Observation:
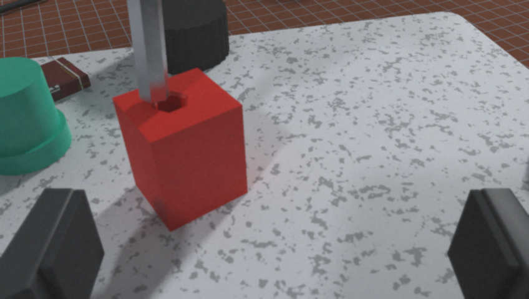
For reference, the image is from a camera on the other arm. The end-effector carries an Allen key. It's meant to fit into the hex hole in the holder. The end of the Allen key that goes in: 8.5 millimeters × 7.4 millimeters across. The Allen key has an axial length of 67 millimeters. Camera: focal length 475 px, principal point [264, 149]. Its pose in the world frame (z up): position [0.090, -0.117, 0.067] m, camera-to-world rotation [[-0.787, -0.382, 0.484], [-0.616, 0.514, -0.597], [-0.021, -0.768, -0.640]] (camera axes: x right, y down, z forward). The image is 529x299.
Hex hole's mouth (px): [170, 101]
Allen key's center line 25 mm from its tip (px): [145, 10]
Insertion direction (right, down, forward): [0.02, 0.77, 0.64]
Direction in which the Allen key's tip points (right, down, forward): [-0.05, 0.80, 0.60]
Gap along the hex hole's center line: 0.15 cm
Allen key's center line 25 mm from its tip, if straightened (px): [137, 11]
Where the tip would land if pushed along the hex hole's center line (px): [155, 101]
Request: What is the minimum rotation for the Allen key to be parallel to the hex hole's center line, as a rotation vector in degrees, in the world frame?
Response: [-4, 1, 0]
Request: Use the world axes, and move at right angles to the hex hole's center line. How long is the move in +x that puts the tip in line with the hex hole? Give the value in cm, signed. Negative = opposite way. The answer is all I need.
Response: -0.33
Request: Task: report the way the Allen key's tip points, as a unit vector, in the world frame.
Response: [0.02, 0.08, -1.00]
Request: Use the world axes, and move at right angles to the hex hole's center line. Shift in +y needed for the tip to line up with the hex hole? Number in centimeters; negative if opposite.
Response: -0.24
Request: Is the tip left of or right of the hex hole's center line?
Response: Left
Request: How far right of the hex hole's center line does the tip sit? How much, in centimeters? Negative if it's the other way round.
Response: -0.39
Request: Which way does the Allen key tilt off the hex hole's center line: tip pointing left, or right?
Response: Left
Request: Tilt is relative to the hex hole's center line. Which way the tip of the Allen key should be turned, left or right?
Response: It should be turned to the right.
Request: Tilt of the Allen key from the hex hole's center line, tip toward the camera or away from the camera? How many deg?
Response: Toward, 2°
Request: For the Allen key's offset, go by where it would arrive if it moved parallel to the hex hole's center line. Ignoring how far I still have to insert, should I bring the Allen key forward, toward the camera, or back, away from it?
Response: I should bring it forward.
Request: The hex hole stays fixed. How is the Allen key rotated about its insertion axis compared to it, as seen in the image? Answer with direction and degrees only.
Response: clockwise 7 degrees
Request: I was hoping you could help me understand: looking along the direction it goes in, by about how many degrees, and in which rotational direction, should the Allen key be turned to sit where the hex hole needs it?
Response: 7° counterclockwise
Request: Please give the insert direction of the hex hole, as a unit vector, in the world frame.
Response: [0.00, 0.00, -1.00]
